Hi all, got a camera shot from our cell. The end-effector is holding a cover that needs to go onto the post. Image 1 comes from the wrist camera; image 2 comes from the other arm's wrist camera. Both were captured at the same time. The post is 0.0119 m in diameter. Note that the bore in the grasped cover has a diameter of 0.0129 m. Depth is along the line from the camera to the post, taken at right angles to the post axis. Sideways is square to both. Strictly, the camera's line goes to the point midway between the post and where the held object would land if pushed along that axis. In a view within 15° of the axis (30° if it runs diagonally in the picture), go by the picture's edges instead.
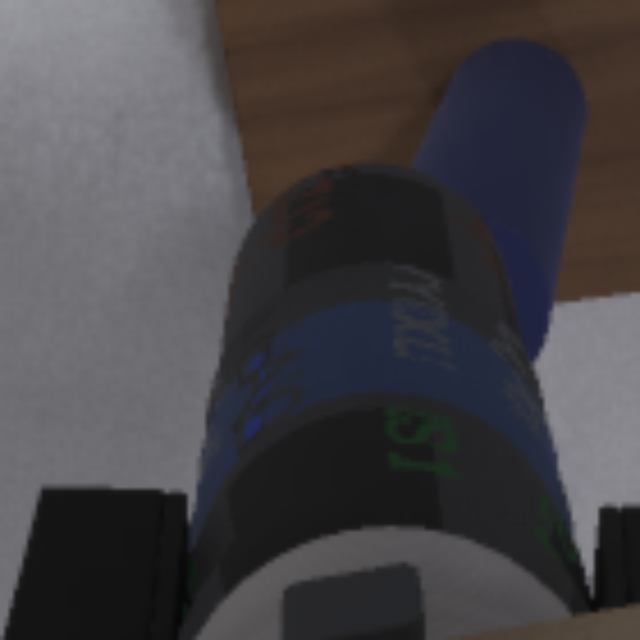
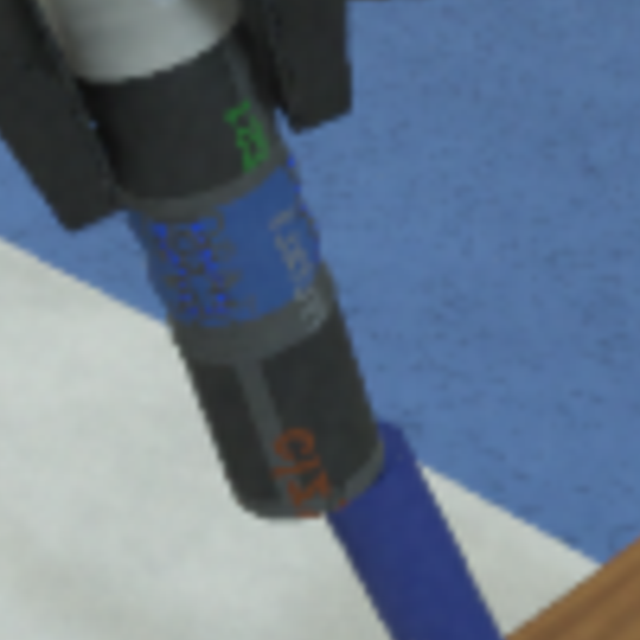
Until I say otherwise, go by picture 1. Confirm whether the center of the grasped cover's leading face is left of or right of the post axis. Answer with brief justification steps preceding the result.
Leading end at [369, 300], post at [453, 305]
Gap along the axis ≈ 1.3 mm
Pushed straight on, it lands at [372, 294]
Its miss has a component of 80.3 px left
Scale that way ≈ 16.34 px/mm
Offset = 80.3 / 16.34 = 4.9 mm
So: left
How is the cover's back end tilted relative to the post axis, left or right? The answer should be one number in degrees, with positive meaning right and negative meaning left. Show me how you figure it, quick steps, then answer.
Leading end at [369, 300]
30 mm back along its center line: [379, 499]
If it were straight, that would be at [289, 482]
The difference has a component of 89.6 px right
At about 20.62 px/mm, that's 89.6 / 20.62 = 4.3 mm
Its back end leans asin(4.3 / 30) = 8° that way, so its leading end points left
So: 8
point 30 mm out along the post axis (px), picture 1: [395, 488]
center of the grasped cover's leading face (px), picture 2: [307, 469]
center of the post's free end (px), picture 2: [354, 457]
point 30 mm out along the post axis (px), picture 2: [238, 243]
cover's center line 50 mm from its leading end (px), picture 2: [165, 67]
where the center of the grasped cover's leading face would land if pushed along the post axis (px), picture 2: [312, 478]
